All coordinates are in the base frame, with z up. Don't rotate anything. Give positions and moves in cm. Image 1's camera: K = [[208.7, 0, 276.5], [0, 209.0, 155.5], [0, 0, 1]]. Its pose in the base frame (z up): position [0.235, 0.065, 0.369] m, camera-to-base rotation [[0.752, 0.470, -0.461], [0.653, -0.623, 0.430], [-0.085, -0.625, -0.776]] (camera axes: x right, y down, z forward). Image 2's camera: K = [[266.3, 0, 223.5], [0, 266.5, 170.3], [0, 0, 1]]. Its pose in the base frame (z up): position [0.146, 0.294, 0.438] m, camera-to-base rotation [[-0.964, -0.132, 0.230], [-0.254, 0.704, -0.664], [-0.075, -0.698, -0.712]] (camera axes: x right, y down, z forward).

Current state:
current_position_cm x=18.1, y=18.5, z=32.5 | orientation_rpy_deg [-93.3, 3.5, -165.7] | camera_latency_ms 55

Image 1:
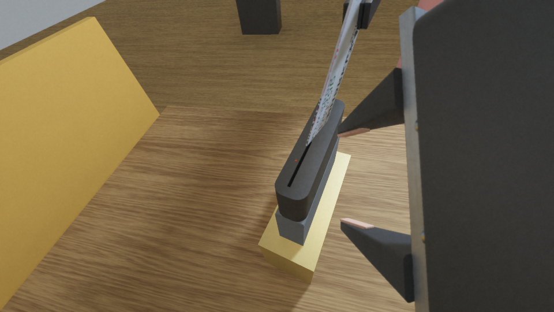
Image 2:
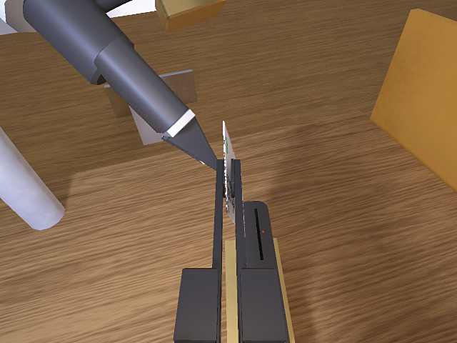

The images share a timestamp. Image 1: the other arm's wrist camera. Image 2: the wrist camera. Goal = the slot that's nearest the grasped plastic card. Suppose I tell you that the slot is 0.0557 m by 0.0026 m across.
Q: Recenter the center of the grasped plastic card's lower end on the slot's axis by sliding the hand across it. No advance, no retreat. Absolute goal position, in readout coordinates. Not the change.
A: x=16.8, y=18.2, z=32.5

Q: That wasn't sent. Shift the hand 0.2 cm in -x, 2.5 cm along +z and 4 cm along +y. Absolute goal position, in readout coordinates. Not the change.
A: x=17.9, y=22.5, z=35.0
